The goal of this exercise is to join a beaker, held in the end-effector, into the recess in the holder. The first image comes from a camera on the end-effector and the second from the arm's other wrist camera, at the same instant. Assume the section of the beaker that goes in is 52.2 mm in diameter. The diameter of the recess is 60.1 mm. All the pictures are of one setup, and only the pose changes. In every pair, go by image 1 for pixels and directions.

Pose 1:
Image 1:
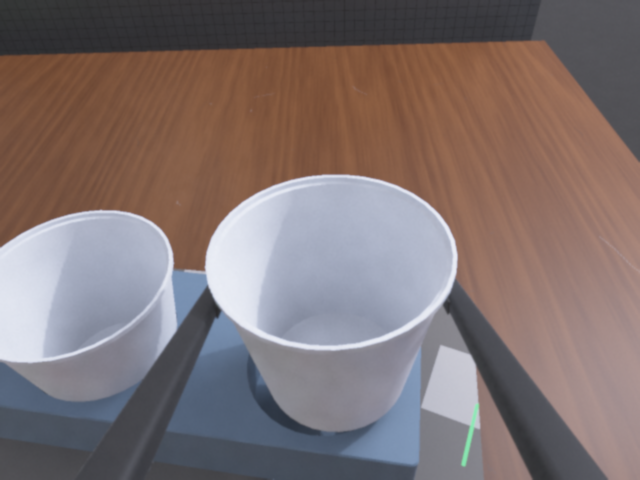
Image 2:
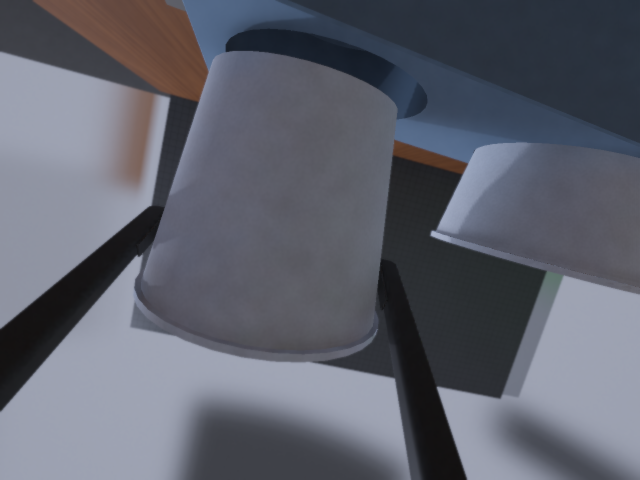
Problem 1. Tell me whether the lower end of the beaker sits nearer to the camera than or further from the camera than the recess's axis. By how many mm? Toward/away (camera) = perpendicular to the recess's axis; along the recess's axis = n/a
nearer, 5.4 mm
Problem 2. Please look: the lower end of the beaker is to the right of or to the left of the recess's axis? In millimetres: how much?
right, 4.9 mm
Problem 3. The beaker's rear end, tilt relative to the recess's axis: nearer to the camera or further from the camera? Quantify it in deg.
further, 2°
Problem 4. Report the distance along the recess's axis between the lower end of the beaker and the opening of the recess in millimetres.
5.3 mm

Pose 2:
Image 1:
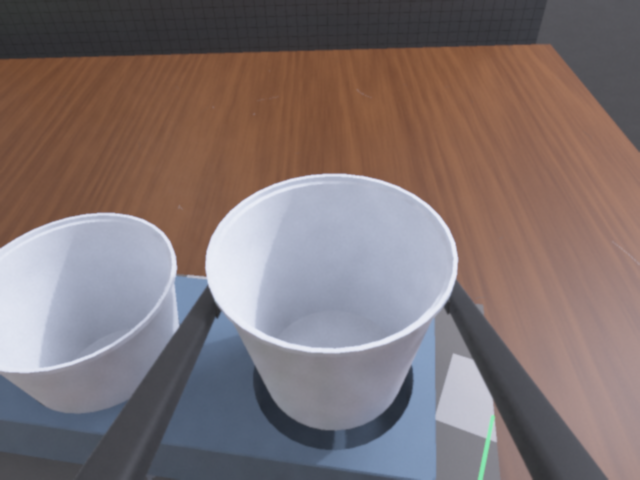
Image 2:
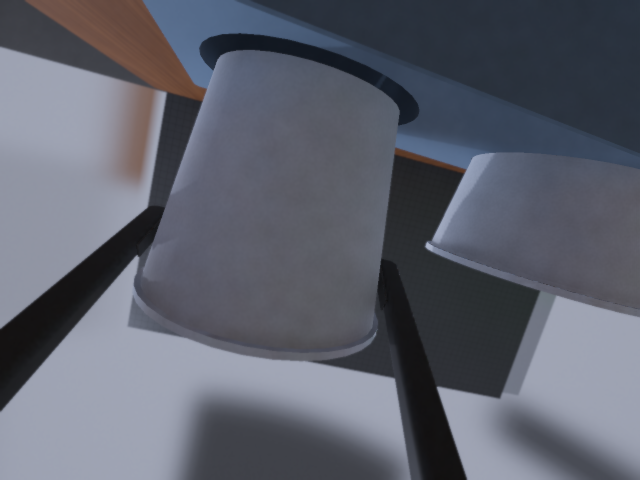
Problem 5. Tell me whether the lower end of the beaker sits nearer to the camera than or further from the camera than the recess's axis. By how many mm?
further, 2.9 mm
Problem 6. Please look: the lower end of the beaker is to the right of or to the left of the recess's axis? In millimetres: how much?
right, 0.3 mm
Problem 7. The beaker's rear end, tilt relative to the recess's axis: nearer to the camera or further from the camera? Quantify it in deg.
0°
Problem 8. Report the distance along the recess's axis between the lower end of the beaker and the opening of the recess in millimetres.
0.2 mm
